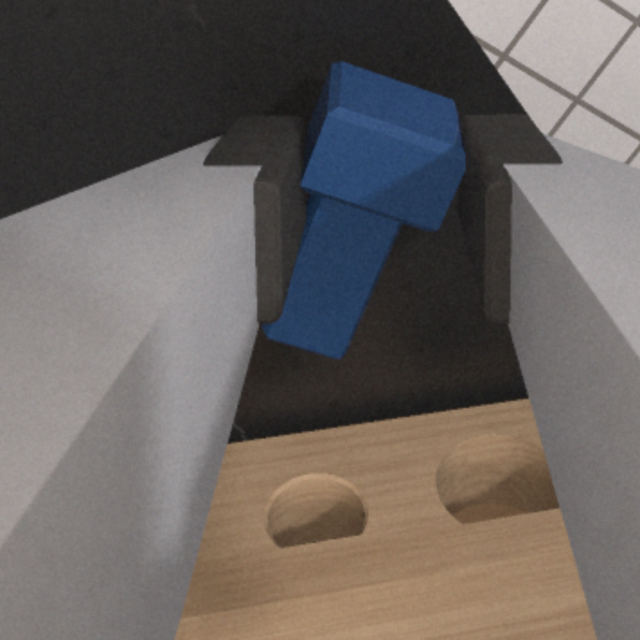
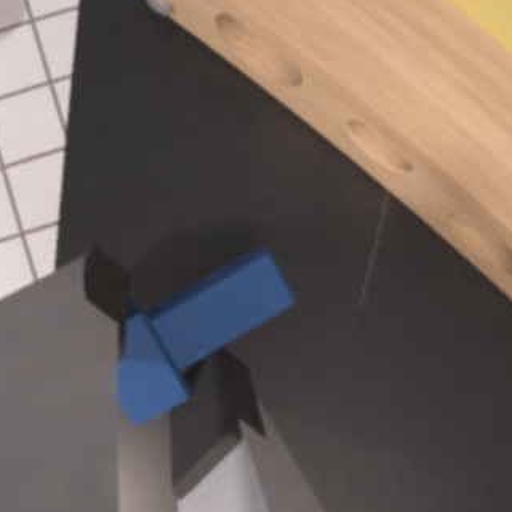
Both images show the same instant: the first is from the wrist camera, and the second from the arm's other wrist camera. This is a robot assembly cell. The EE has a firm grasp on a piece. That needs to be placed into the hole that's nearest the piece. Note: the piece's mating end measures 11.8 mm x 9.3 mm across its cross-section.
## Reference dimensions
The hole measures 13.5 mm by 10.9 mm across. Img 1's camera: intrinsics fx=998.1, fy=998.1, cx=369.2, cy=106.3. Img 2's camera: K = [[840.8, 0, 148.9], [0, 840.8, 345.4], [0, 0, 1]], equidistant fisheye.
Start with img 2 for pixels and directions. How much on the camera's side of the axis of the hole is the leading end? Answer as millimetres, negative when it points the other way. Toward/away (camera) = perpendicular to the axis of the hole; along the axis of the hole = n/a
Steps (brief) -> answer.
Img 2: leading end at (279, 273), hole at (378, 147)
Img 1: leading end at (303, 337), hole at (316, 513)
Let g be the gap along the axis, d the offset away from img 2's camera, and s the offset to the right in img 2
s ≈ -0.2 mm
In img 2 it looks 27.7 mm out along the axis: 0.95 g + 0.33 d = 27.7
In img 1 it looks 21.2 mm out along the axis: 0.66 g + 0.73 d - 0.17 s = 21.2
Solving: g = 27.8 mm, d = 3.8 mm
Final answer: -3.8

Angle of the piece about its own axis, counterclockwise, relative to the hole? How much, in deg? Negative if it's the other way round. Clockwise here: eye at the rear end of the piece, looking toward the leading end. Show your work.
Across its leading end, its midline runs from (266, 248) to (292, 298)
Matched to the hole, that would run from (265, 248) to (294, 298)
So it's rolled about 12° clockwise
Final answer: -12

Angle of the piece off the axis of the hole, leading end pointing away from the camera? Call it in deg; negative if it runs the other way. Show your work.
If it were straight, the piece would be seen about 82° from end-on
It's seen about 80° from end-on
Its rear end leans 82 - 80 = 2° toward the camera, so its leading end points away from the camera
Final answer: 2
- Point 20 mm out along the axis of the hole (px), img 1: (310, 403)
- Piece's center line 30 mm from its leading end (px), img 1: (385, 137)
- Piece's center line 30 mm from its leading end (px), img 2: (130, 361)
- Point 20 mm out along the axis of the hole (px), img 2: (311, 235)
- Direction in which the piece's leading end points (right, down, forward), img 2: [0.86, -0.51, 0.00]
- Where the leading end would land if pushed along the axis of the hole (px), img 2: (373, 151)
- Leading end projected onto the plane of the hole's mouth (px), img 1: (311, 494)
